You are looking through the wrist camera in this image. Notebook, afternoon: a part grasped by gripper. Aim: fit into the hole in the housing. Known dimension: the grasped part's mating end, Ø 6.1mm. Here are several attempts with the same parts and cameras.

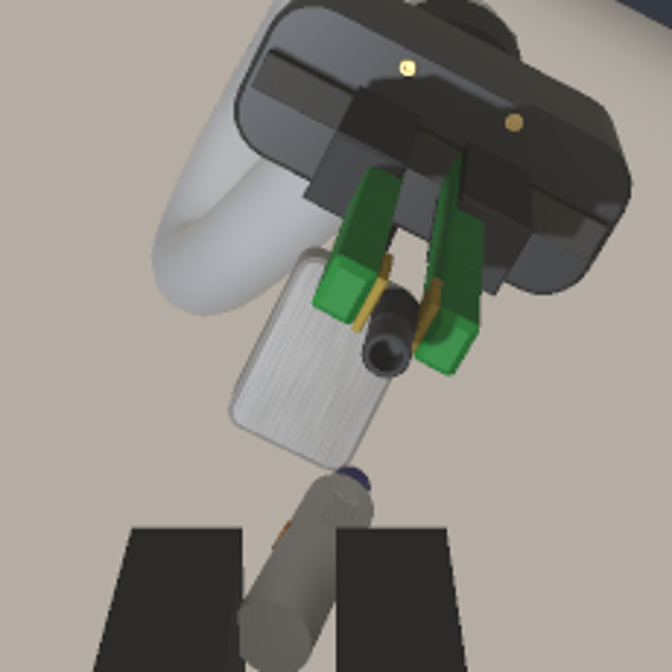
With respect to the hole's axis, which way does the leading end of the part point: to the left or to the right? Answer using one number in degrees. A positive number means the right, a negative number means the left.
8.0
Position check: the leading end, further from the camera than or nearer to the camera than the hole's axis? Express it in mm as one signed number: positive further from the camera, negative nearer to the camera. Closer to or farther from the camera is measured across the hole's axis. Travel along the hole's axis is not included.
0.5
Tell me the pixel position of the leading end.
(351, 483)
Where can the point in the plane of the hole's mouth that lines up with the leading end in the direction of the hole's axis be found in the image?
(379, 357)

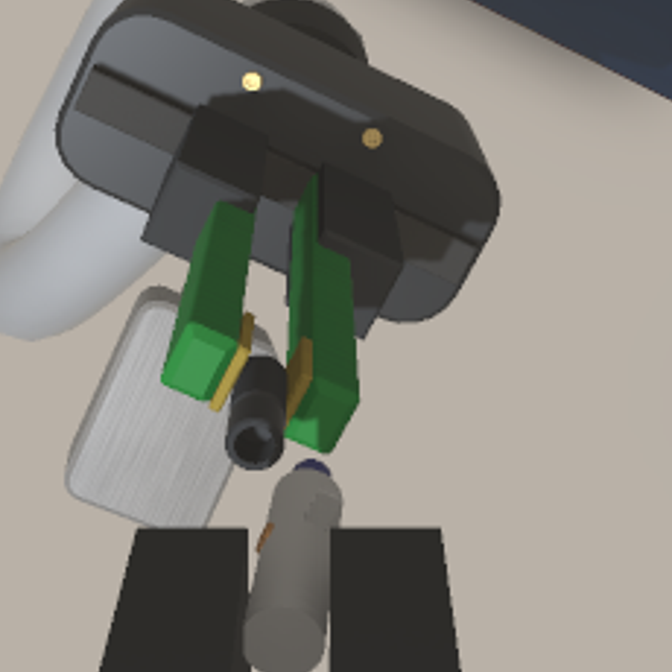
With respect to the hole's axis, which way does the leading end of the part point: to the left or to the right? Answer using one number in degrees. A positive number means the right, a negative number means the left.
5.1
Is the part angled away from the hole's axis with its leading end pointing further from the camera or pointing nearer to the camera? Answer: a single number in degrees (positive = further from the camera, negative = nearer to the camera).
0.0
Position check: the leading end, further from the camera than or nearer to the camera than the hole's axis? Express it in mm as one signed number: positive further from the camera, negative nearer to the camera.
1.9
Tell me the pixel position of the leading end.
(311, 476)
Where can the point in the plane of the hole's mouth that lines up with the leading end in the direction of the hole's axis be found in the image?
(311, 459)

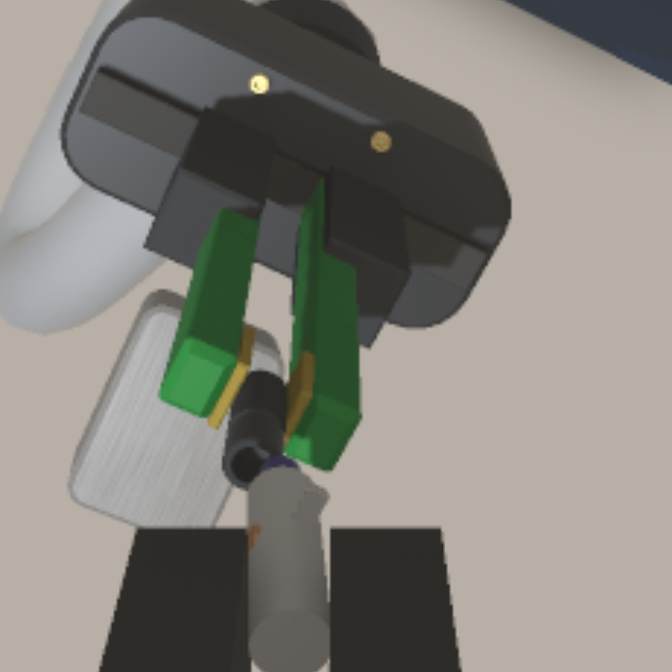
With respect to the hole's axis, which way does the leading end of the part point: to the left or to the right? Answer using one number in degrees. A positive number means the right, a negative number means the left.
-4.4
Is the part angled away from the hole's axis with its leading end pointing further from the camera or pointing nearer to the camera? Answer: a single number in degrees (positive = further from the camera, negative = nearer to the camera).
0.0
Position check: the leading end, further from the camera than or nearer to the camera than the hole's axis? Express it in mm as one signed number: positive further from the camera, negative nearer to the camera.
0.4
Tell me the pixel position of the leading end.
(280, 472)
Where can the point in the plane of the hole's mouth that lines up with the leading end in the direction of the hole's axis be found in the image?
(280, 470)

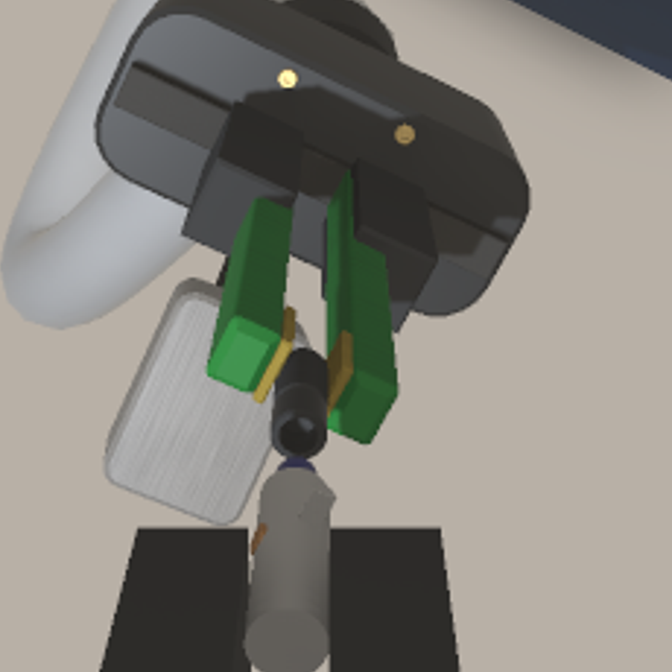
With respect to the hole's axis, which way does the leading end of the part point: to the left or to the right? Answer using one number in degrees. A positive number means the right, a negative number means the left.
0.0
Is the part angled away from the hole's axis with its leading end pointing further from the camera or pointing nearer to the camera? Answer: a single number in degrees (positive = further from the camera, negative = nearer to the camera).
0.0
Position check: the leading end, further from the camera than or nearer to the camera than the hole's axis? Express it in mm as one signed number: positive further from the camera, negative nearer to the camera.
0.0
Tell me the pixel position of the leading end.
(296, 473)
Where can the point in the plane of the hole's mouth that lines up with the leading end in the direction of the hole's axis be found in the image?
(298, 436)

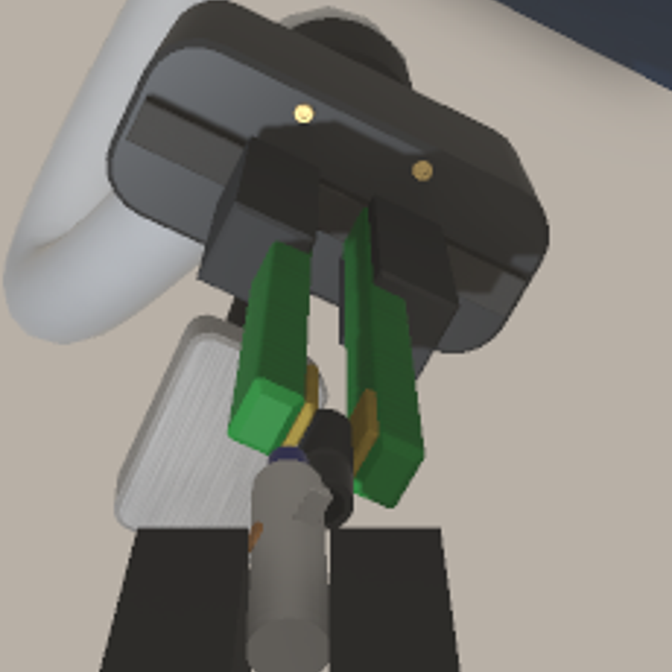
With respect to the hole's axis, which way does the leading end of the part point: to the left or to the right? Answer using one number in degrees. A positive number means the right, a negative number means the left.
-2.5
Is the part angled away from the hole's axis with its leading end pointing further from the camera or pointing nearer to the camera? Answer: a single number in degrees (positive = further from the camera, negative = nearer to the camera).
-4.5
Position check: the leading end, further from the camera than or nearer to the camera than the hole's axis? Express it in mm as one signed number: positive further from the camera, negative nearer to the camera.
-9.3
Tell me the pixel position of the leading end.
(287, 461)
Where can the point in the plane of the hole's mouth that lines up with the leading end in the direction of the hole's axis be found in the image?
(288, 451)

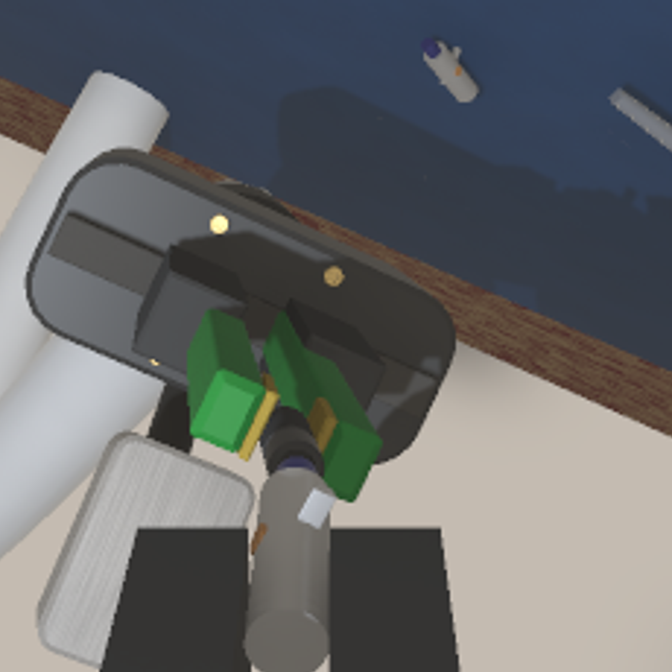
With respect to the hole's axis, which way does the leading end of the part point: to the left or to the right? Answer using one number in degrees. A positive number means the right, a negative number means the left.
11.3
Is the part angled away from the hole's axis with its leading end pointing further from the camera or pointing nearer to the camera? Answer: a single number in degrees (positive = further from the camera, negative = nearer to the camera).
-11.5
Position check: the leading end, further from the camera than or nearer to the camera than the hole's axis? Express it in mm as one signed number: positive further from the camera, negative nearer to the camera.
-2.9
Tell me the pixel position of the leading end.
(296, 473)
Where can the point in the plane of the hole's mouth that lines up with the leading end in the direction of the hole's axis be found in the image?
(289, 453)
